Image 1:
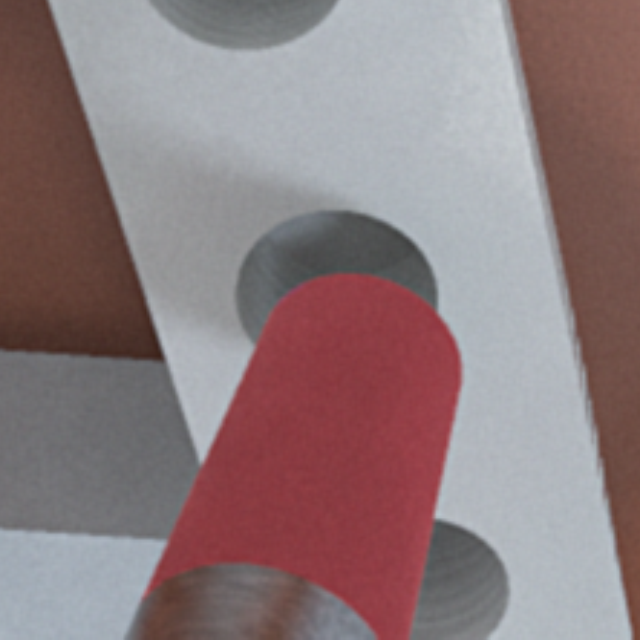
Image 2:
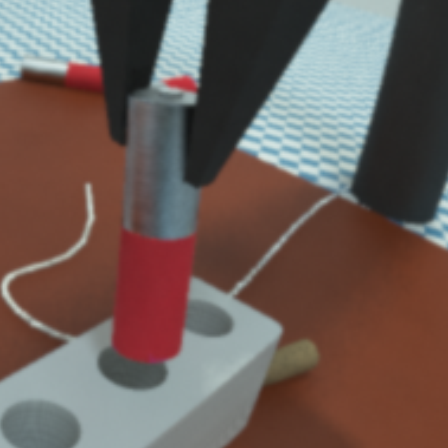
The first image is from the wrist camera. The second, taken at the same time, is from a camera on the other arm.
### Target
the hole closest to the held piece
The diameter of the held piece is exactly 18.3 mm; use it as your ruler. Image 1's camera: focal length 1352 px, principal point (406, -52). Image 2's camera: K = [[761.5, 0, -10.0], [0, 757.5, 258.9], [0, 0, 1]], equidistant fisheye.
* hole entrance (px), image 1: (336, 299)
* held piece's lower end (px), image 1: (361, 360)
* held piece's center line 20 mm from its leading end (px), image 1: (308, 524)
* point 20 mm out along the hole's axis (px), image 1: (321, 441)
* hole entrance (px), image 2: (132, 366)
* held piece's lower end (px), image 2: (146, 345)
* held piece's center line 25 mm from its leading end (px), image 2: (155, 257)
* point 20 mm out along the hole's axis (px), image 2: (148, 305)
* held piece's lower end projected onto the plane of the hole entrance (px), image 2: (138, 372)
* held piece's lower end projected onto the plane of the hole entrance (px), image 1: (365, 300)
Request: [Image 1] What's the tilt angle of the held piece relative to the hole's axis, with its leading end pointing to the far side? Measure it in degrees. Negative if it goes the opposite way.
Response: -1
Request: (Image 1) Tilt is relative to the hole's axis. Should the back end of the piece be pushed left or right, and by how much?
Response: Right, 9°
